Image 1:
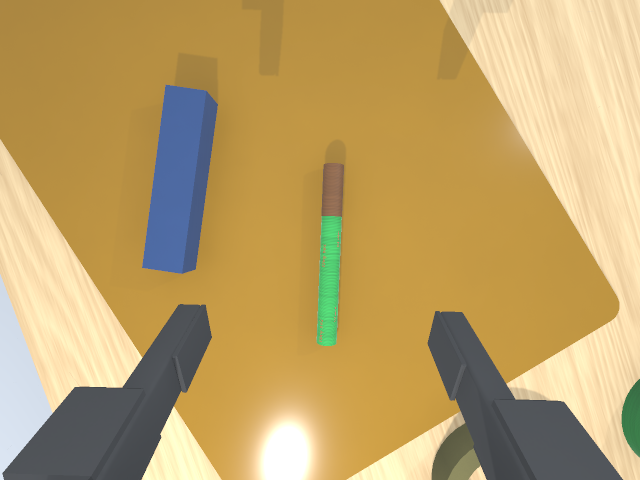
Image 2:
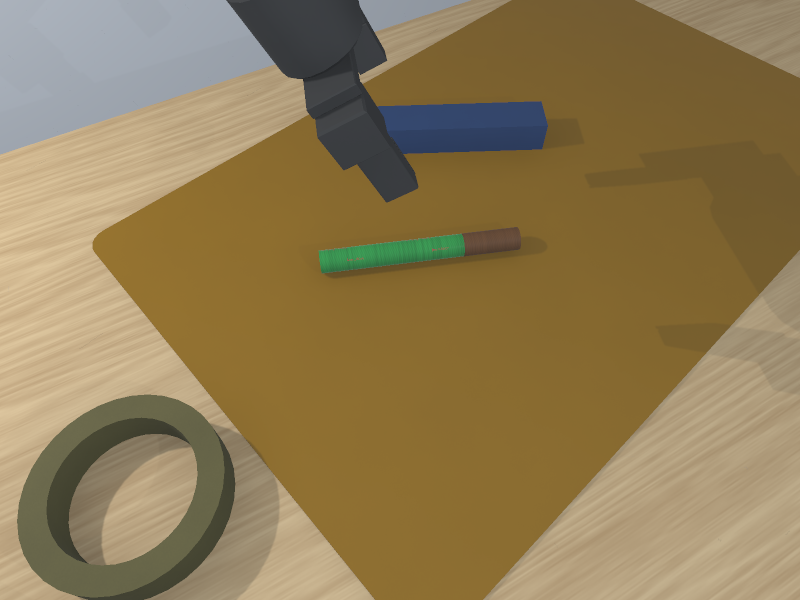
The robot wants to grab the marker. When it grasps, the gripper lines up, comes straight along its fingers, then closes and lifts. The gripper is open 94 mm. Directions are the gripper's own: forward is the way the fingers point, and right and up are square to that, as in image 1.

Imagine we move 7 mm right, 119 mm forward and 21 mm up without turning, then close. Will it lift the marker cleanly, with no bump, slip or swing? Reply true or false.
false

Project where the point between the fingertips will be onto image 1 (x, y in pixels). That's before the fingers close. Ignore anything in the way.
(333, 190)

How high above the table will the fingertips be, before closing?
19 mm

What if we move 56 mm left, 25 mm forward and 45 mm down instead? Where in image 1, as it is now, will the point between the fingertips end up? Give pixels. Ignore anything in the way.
(220, 351)

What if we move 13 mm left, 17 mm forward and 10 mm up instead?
(291, 279)
